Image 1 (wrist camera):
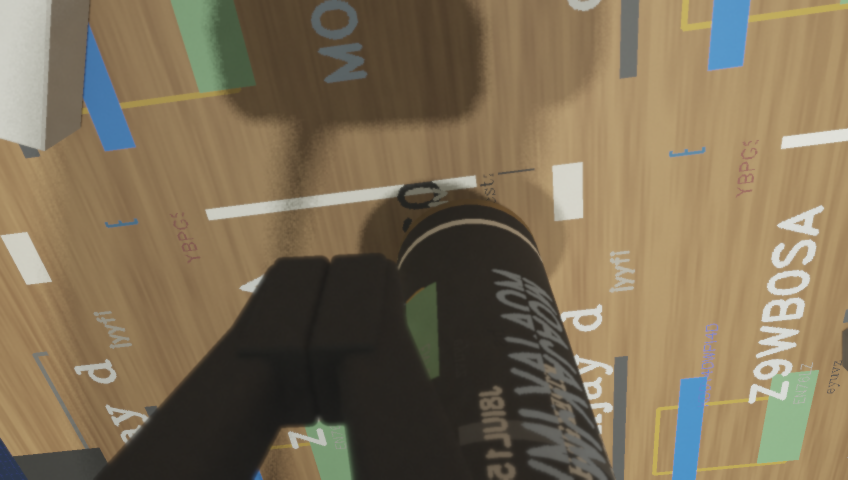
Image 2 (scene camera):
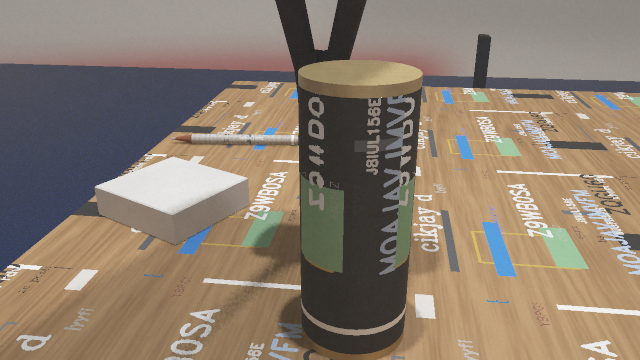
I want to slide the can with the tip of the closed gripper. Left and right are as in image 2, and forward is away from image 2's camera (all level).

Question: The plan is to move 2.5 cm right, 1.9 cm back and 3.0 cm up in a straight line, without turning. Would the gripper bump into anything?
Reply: No.
